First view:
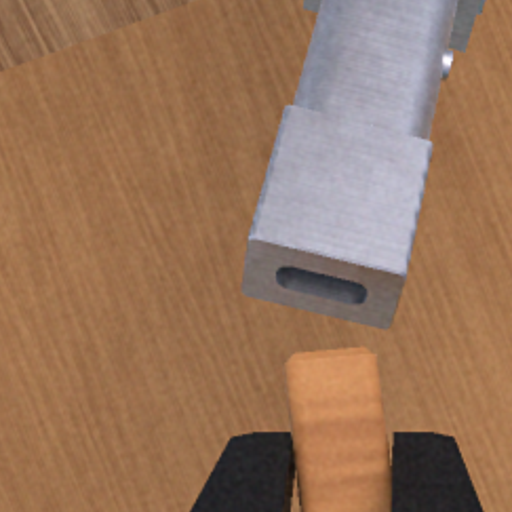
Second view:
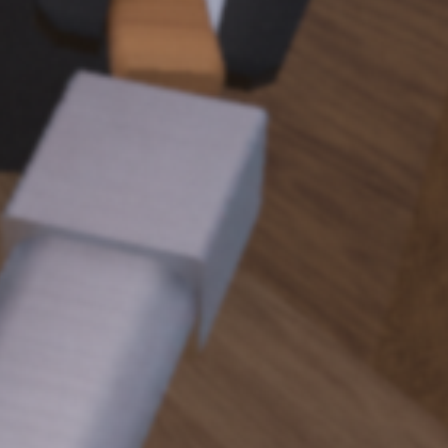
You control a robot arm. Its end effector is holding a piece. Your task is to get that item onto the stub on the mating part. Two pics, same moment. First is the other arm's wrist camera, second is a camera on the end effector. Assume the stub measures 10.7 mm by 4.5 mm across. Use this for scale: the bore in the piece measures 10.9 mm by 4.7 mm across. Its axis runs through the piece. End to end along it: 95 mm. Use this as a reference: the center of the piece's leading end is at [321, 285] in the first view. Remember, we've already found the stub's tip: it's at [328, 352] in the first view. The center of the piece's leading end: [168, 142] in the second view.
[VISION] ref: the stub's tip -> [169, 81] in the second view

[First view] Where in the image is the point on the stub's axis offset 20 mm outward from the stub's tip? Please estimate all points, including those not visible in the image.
[307, 186]

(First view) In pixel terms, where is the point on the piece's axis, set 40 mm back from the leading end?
[380, 44]

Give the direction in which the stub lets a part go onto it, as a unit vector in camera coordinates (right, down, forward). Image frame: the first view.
[0.14, 0.98, -0.16]

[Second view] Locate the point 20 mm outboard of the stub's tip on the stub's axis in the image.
[184, 166]

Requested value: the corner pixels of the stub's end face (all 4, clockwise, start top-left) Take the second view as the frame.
[126, 67], [214, 72], [211, 95], [124, 90]

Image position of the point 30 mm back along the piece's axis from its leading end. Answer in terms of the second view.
[67, 363]

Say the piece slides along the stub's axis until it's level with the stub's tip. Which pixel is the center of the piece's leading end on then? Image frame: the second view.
[162, 107]

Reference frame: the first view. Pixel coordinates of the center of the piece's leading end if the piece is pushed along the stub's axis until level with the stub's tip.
[330, 356]

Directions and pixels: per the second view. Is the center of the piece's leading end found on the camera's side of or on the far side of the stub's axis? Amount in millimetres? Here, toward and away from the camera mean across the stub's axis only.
Far side, 2 mm

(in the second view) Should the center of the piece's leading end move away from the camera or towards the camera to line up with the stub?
Towards

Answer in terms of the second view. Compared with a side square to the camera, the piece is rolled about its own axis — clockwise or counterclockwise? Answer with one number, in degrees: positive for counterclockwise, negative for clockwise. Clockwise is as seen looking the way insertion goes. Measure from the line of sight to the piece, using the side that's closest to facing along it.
18

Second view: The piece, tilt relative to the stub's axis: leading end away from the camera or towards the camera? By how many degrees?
Towards, 13°

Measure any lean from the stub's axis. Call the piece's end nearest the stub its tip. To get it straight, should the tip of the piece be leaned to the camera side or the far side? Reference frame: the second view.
Lean it 13° to the far side.

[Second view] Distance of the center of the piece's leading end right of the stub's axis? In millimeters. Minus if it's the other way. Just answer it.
-1

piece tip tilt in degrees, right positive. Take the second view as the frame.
23
